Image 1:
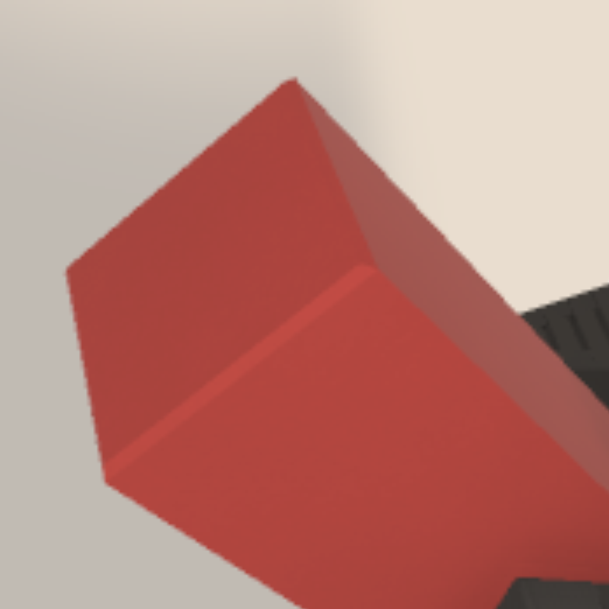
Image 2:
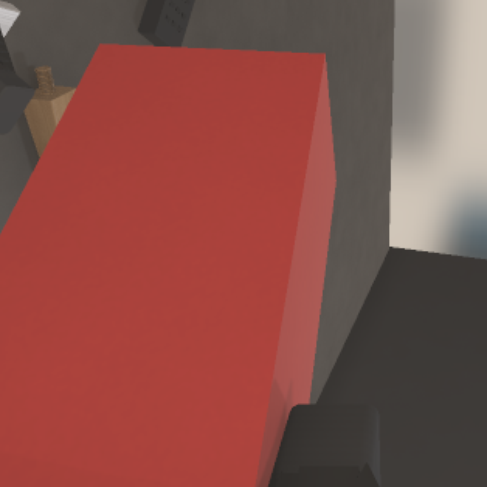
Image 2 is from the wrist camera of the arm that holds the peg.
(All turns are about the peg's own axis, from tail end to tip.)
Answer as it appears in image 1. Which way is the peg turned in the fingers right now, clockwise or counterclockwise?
counterclockwise
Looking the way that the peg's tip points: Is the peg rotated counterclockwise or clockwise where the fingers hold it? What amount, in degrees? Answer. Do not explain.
clockwise, 3°
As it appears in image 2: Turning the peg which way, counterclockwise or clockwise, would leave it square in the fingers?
counterclockwise
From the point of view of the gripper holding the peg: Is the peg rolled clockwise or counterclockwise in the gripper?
clockwise
